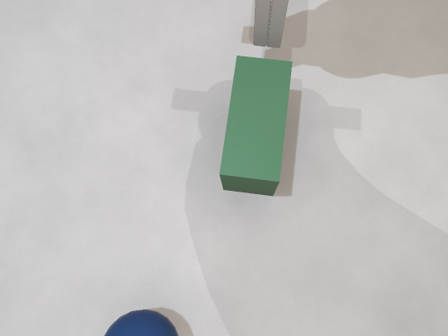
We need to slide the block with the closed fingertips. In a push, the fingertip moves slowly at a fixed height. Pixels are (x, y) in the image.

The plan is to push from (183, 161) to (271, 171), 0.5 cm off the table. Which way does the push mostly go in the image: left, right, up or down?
right

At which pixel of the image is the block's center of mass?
(255, 129)

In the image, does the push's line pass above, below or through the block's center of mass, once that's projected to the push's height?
Below it

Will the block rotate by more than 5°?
Yes.
